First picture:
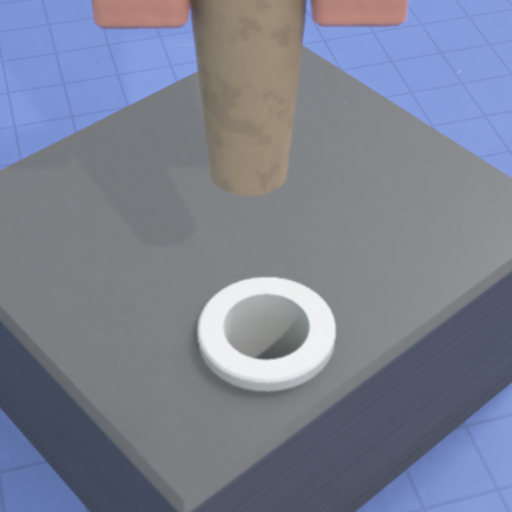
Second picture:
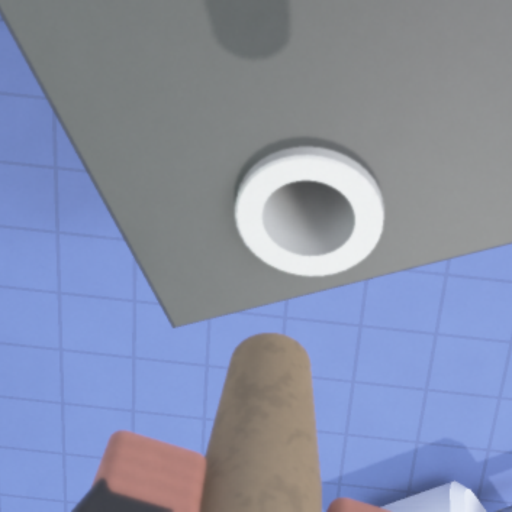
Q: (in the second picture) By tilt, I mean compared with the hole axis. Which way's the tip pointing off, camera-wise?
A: Away from the camera.
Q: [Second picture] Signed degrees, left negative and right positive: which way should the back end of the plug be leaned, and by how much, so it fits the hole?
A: -2°
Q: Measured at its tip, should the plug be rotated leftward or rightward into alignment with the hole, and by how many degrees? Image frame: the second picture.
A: Rightward, 2°
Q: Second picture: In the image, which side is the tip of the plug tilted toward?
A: Left
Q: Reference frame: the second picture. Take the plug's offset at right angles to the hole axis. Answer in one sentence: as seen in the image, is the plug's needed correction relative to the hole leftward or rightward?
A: Its needed correction is rightward.
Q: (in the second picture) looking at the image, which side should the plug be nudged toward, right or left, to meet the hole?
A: right
